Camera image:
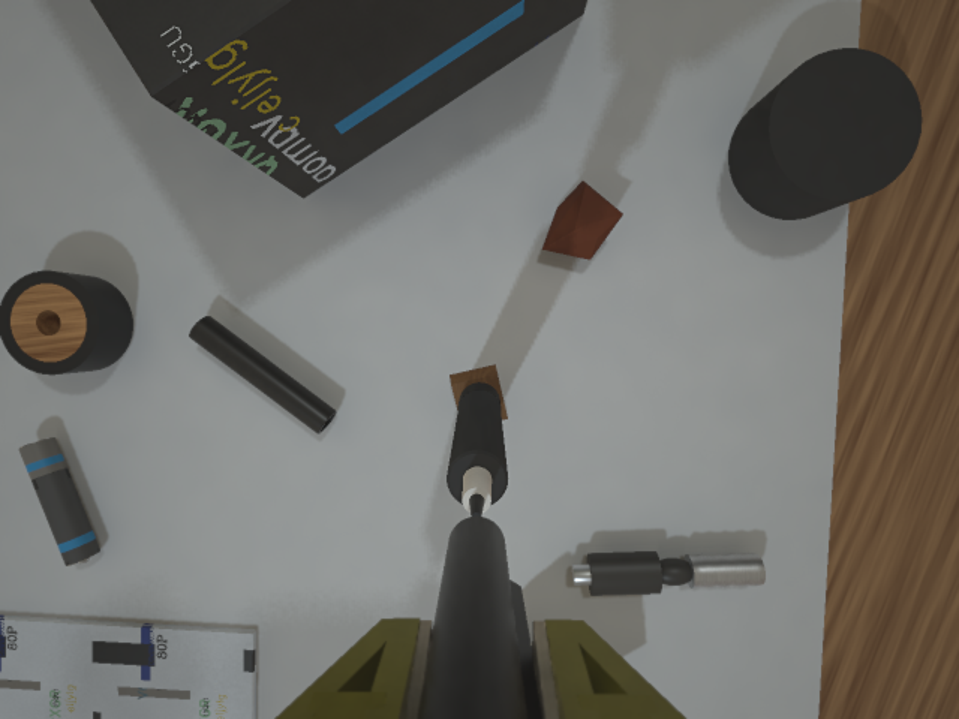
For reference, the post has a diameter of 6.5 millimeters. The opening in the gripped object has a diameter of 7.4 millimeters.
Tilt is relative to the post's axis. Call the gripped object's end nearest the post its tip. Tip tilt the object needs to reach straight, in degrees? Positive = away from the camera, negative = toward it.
-10°

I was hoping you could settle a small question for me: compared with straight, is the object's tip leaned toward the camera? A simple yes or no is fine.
No

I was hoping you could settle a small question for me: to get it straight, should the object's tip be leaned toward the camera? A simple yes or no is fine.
Yes
